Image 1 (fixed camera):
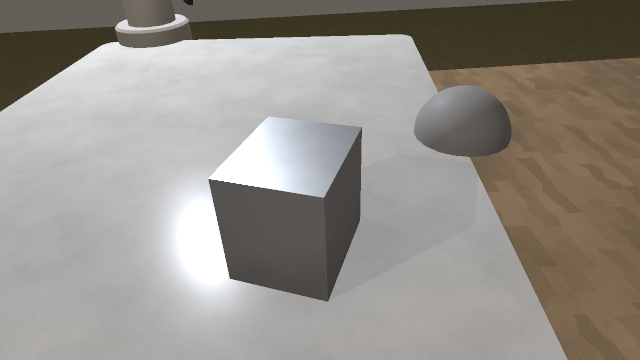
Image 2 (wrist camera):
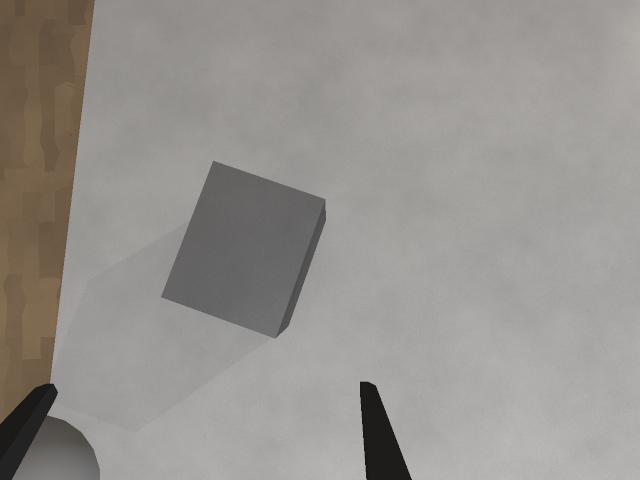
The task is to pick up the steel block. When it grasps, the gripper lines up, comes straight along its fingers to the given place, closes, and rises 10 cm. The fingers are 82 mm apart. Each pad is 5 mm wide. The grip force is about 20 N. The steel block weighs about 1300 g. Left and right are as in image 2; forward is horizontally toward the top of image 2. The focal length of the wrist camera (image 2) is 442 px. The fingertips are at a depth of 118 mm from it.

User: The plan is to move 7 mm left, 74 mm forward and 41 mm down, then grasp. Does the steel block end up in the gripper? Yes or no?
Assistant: No

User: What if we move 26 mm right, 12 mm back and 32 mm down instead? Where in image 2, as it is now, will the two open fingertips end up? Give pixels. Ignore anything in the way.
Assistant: (188, 403) and (431, 401)
